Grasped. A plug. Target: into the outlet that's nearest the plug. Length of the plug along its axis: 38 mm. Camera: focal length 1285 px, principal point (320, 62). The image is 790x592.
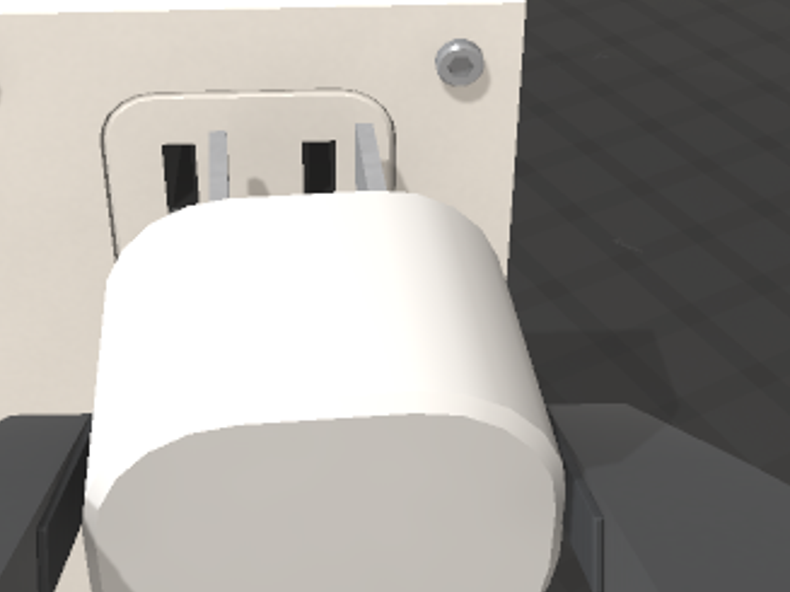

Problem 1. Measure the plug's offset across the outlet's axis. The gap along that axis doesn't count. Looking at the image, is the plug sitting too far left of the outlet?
No

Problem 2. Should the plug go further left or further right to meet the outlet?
left

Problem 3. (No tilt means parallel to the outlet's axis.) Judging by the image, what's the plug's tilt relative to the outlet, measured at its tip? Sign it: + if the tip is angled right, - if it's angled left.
-3.7°

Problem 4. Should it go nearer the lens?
No

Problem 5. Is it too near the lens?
Yes

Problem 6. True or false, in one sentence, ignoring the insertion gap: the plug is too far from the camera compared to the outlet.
False, it is not too far from the camera.
